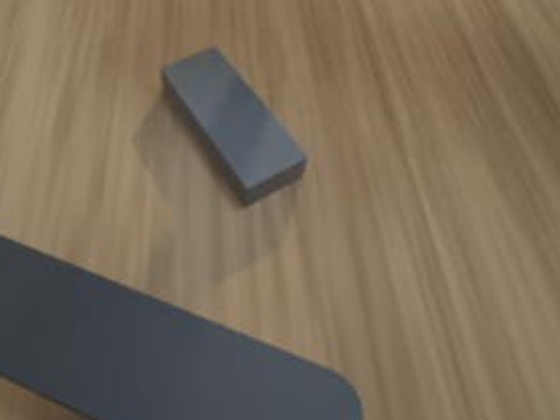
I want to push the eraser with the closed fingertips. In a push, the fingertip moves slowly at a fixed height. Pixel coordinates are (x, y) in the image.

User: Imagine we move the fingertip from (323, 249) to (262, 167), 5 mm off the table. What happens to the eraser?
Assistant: It slides along with almost no turn.

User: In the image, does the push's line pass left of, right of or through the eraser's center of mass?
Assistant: Through it

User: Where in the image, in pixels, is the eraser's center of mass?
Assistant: (228, 120)

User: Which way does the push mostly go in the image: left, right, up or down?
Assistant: up
